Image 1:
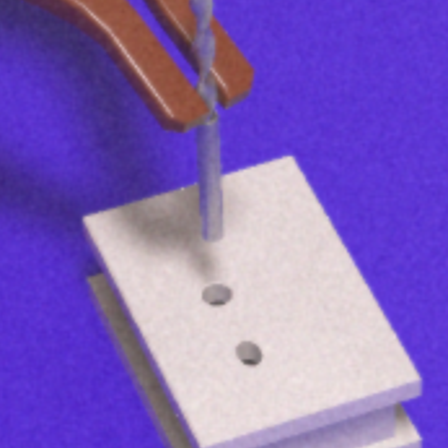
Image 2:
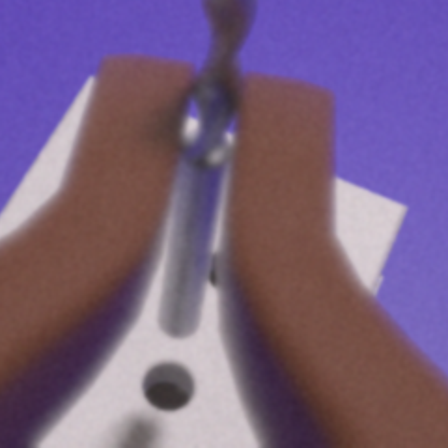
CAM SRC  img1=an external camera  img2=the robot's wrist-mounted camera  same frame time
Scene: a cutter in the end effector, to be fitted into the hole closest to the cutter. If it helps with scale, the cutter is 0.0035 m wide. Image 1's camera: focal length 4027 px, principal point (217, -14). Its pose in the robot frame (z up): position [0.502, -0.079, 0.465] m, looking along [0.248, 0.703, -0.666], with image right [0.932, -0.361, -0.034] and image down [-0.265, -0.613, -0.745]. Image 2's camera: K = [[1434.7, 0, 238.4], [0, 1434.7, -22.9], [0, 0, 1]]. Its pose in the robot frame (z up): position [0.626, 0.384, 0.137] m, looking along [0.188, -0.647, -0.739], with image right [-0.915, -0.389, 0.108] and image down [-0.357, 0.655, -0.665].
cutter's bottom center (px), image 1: (212, 235)
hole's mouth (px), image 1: (216, 293)
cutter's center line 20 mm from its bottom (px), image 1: (207, 139)
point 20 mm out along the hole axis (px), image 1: (212, 200)
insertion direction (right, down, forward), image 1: [0.03, 0.74, 0.67]
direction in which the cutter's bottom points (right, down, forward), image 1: [0.03, 0.75, 0.67]
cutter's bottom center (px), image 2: (178, 321)
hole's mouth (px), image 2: (168, 385)
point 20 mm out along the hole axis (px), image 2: (186, 270)
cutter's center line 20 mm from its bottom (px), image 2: (200, 186)
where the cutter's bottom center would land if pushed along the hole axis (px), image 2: (167, 389)
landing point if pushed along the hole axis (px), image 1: (215, 292)

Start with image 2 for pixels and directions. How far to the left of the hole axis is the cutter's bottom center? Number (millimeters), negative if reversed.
0.0

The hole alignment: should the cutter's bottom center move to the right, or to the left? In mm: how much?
0.0 mm

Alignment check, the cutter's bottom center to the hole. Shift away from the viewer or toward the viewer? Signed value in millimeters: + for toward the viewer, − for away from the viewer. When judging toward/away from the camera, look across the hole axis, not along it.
-0.4

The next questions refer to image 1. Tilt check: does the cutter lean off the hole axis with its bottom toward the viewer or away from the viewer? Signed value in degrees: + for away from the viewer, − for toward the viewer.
0
